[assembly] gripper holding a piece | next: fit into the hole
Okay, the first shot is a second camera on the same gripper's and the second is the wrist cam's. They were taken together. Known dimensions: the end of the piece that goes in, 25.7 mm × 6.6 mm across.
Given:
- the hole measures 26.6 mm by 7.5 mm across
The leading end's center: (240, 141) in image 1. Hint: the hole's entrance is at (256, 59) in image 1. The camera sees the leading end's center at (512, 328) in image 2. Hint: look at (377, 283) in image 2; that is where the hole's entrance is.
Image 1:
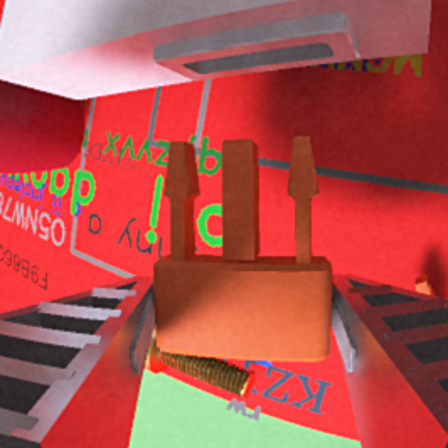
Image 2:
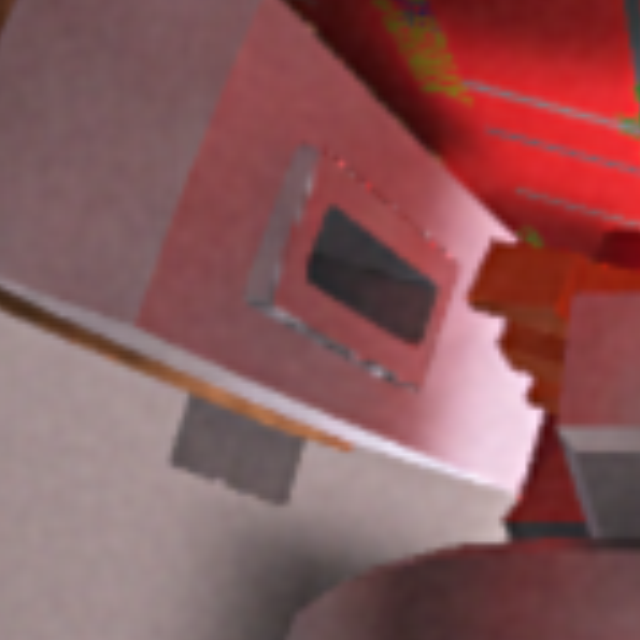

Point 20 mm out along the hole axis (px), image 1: (258, 176)
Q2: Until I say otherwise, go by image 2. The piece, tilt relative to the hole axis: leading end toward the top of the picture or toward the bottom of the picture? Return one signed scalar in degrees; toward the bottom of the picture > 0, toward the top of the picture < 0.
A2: 0.0
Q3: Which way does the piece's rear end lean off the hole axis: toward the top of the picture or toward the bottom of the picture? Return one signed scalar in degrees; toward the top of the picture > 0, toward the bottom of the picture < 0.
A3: 0.0
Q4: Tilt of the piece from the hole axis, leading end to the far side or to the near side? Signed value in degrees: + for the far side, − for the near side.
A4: 0.0
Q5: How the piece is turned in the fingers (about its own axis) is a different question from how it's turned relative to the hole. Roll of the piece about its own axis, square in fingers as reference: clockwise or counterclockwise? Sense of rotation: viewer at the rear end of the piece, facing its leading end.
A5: Counterclockwise
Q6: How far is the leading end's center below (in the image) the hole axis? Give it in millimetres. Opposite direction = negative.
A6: 0.9
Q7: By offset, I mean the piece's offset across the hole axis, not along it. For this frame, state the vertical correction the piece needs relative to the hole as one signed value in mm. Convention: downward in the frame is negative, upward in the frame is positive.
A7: +0.9 mm
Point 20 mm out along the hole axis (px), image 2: (559, 330)
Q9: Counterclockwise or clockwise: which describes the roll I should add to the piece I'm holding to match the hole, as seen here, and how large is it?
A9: Counterclockwise, 13.5°.
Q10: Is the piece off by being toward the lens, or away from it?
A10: Away from the lens, 2.8 mm.
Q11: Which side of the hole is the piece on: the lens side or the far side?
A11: the far side
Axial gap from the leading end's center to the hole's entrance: 14.1 mm
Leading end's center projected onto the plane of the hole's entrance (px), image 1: (239, 61)
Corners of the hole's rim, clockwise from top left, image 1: (179, 64), (327, 41), (336, 56), (200, 74)
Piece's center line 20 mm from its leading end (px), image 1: (242, 260)
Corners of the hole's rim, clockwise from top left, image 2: (329, 200), (440, 286), (419, 352), (301, 278)
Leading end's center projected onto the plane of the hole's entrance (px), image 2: (388, 295)
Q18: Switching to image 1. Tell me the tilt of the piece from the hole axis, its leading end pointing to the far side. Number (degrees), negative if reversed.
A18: 0.0
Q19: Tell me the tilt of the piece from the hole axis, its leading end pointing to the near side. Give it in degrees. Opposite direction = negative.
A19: 0.0
